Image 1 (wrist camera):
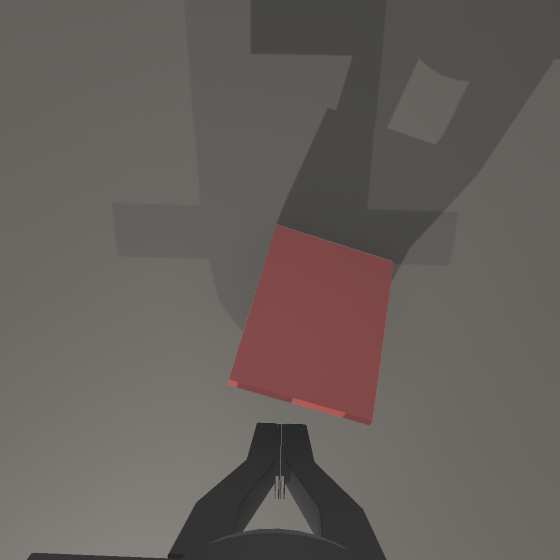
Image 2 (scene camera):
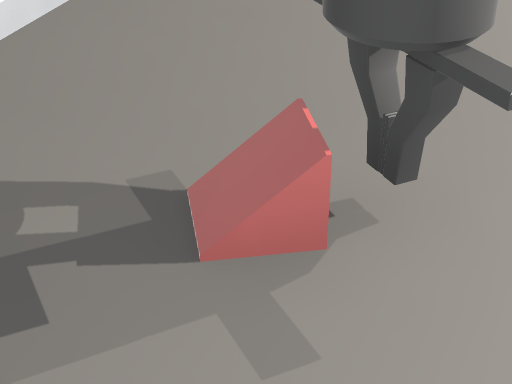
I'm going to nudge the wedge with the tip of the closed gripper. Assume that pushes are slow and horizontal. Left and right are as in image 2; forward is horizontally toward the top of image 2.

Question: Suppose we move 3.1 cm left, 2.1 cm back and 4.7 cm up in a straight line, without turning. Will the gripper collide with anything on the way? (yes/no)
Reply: no
